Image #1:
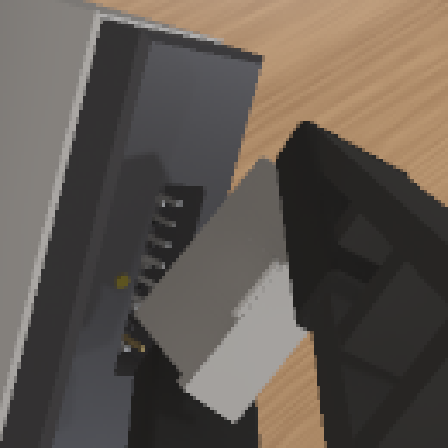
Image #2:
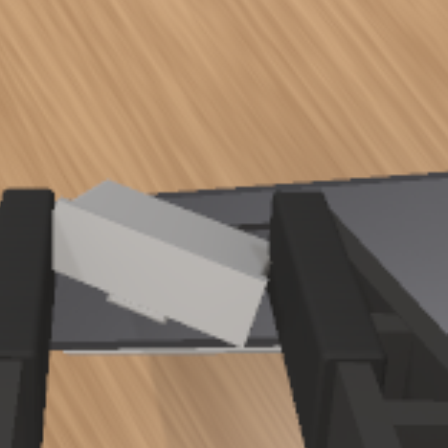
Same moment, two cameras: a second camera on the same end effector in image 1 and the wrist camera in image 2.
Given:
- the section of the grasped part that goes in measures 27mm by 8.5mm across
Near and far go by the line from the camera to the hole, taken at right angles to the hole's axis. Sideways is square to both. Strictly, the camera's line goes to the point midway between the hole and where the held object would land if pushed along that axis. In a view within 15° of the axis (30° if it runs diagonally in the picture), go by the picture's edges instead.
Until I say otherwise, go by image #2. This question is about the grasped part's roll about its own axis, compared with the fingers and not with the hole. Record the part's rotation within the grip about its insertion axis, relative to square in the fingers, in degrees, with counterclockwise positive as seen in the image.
-17°

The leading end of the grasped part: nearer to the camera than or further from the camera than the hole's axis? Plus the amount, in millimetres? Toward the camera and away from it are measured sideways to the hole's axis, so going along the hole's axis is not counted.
Further, 7.1 mm

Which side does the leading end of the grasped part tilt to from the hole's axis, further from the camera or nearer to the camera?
Further

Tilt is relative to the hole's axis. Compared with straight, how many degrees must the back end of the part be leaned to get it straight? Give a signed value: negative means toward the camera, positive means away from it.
+11°

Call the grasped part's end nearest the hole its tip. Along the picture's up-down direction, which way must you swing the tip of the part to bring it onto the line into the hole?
Downward

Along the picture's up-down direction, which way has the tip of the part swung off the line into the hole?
Upward

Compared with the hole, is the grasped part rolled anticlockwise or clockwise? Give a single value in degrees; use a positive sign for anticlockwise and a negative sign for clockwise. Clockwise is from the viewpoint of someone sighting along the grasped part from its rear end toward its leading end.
-25

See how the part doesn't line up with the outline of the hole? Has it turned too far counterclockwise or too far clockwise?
clockwise
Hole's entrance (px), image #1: [160, 280]
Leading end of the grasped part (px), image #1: [218, 250]
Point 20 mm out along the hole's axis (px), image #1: [264, 335]
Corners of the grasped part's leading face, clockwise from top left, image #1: [261, 153], [302, 188], [175, 344], [131, 313]
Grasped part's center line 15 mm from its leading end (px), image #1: [267, 295]
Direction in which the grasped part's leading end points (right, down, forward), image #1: [-0.40, -0.28, 0.87]
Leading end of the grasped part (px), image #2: [181, 237]
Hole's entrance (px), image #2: [241, 254]
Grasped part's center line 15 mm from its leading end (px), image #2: [157, 263]
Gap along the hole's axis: 7.0 mm
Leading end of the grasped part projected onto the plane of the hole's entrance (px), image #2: [196, 242]
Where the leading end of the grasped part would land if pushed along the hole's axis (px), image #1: [183, 233]

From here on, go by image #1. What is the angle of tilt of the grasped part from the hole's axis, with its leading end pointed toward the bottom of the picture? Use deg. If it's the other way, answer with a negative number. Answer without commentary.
-10

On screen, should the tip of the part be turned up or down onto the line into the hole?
down
